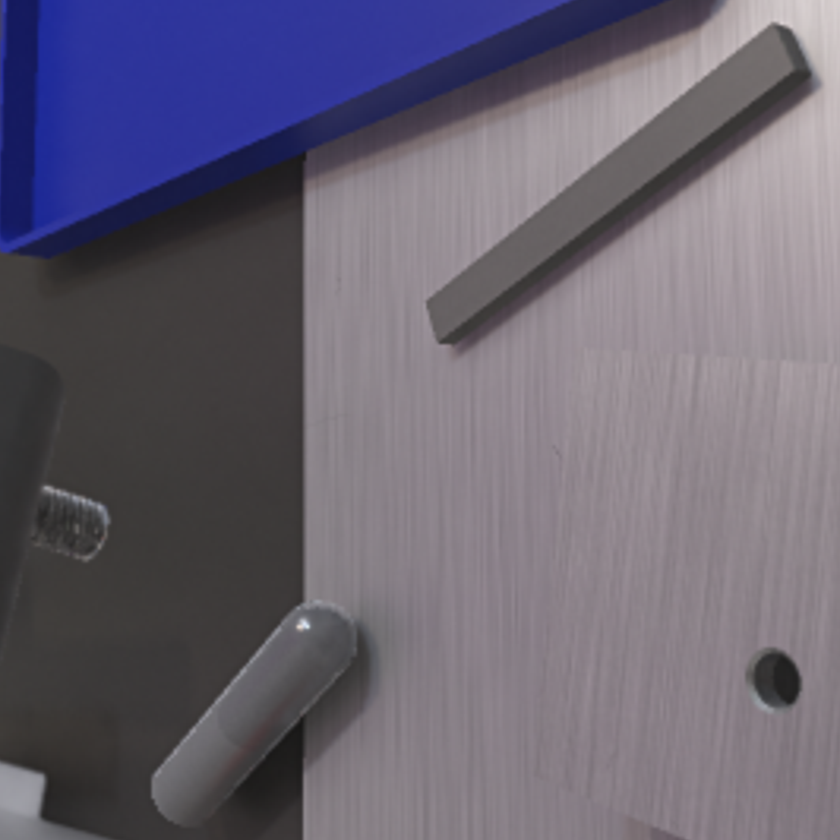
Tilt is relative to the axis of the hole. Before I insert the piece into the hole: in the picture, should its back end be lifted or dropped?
Dropped
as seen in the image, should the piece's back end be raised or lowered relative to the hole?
it should be lowered.
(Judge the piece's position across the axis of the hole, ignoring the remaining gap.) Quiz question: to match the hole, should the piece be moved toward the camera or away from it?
Toward it
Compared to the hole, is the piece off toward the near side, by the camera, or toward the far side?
Toward the far side, 22.5 mm.
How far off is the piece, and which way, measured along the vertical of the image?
15.9 mm toward the top
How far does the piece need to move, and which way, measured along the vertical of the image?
15.9 mm toward the bottom
